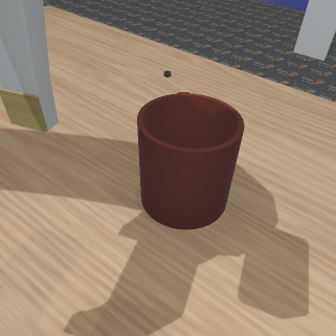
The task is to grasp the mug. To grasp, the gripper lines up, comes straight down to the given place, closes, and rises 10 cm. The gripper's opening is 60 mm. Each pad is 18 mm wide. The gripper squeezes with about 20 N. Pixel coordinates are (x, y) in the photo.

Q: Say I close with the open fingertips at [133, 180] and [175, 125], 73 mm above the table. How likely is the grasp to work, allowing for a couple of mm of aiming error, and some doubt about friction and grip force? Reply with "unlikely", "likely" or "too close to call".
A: too close to call
